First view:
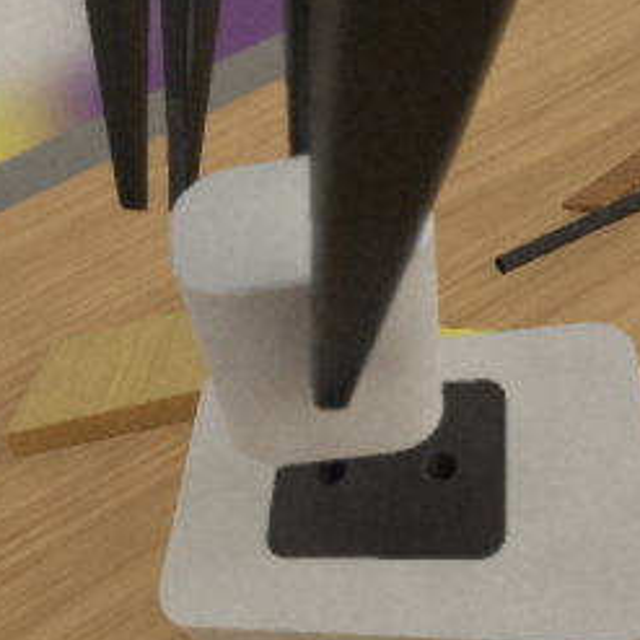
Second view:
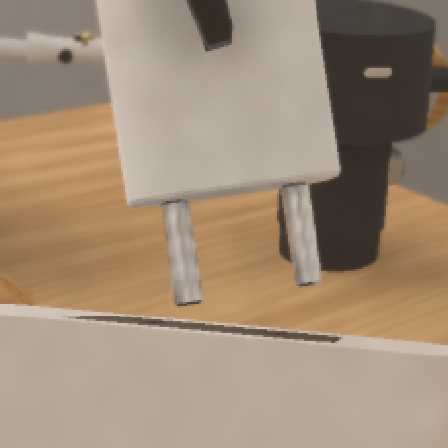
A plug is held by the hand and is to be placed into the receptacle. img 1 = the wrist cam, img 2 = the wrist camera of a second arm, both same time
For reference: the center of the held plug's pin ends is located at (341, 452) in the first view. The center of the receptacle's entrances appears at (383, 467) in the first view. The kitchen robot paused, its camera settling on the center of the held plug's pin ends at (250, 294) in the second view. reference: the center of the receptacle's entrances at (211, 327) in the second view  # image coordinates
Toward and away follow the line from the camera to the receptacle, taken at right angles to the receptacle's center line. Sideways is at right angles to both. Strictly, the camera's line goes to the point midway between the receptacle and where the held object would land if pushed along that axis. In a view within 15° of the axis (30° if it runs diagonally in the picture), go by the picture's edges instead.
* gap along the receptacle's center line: 6 mm
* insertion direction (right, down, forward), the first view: [0.47, 0.61, 0.64]
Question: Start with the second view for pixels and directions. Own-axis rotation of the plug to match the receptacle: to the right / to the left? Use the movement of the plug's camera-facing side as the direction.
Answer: left
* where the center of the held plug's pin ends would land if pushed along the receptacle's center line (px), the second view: (246, 331)
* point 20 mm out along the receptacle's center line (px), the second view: (225, 201)
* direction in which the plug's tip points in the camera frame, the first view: [0.23, 0.67, 0.70]
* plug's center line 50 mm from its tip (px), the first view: (302, 251)
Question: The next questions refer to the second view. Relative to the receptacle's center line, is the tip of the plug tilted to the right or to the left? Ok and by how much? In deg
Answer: right, 14°
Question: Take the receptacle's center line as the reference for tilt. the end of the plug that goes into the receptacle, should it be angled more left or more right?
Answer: left
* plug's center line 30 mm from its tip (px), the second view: (221, 106)
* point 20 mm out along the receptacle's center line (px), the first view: (342, 406)
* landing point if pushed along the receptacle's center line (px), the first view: (353, 468)
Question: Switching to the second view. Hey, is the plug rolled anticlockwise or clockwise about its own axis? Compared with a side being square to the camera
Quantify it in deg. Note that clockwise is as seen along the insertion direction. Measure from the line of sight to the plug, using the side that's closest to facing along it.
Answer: anticlockwise, 6°
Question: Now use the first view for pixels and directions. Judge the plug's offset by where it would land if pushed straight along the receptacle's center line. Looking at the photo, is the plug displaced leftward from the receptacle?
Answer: Yes
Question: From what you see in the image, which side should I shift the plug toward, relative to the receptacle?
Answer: The right
